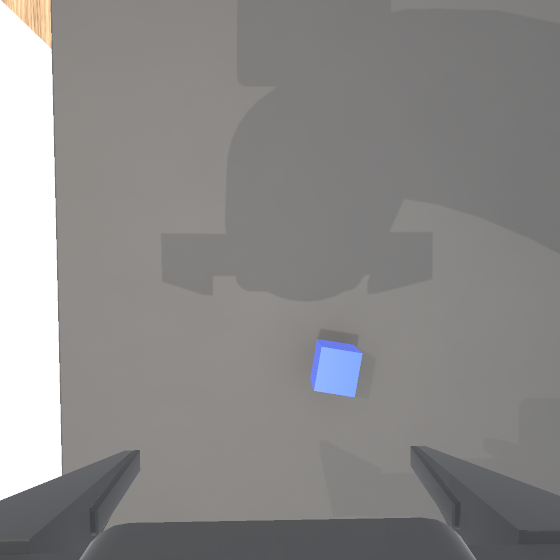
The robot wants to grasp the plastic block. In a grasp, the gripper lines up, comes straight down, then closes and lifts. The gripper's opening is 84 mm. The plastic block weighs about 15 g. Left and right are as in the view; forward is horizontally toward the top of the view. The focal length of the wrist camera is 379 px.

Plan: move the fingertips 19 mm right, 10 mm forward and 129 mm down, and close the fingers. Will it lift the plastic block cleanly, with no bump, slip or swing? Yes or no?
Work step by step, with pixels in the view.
Open fingertips: (240, 341) and (369, 340)
Their height above the table: 7 mm
Way in: clear.
The fingers overlap it by 17 mm from their tips.
They only catch its edge, so the first finger pushes it aside.
Answer: No

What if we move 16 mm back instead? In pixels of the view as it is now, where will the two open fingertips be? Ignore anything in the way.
(141, 510) and (409, 505)

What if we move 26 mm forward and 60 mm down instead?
(185, 337) and (364, 335)

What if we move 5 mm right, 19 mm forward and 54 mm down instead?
(193, 357) and (379, 355)

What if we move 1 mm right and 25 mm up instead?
(109, 513) and (450, 507)

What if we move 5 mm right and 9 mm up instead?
(146, 475) and (436, 470)
